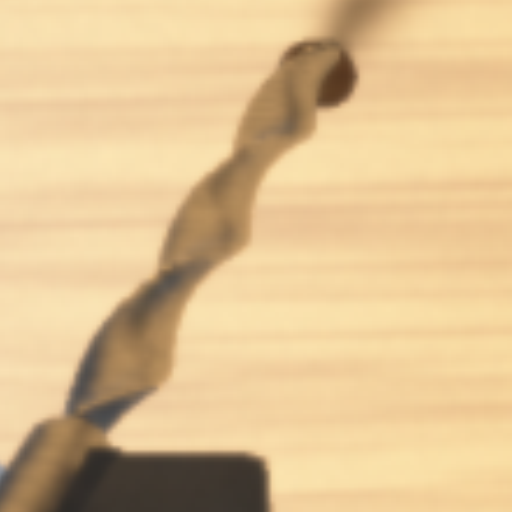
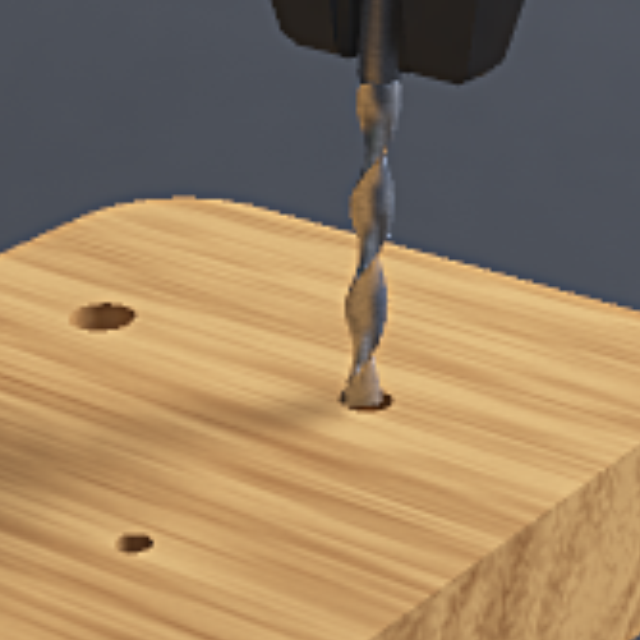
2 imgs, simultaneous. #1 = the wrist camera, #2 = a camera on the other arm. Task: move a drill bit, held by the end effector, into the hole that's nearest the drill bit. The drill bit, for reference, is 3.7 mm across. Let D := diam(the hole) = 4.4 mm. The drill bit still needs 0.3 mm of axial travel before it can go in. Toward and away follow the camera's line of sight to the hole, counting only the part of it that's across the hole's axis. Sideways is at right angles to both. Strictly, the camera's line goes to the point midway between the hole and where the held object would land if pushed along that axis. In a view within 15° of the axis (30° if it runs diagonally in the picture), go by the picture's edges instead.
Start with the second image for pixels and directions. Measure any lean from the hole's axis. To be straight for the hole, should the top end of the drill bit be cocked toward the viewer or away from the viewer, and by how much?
Away from the viewer, 3°

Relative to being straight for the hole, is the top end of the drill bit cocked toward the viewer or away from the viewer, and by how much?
Toward the viewer, 3°

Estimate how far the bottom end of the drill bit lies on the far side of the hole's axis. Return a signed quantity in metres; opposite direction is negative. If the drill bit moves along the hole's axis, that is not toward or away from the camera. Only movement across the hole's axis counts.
-0.001

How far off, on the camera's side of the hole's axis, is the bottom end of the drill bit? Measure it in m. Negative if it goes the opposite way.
0.001

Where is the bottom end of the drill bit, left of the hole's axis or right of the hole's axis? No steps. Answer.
Left

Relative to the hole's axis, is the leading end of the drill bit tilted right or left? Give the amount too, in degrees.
Left, 4°

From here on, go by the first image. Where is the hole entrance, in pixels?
[317, 74]

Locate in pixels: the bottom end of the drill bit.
[316, 62]

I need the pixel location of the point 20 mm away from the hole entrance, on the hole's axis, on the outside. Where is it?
[205, 311]

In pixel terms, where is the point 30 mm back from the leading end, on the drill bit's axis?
[67, 459]

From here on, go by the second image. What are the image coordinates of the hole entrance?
[367, 400]

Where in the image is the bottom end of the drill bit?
[360, 401]

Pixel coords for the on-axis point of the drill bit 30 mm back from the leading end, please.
[379, 72]

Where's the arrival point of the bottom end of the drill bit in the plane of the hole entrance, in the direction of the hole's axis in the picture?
[360, 404]

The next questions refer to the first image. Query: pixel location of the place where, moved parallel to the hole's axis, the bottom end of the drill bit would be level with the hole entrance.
[317, 60]

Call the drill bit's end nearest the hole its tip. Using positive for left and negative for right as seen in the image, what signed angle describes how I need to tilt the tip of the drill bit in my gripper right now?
4°

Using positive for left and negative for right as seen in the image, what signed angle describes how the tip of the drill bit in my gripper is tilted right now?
-4°
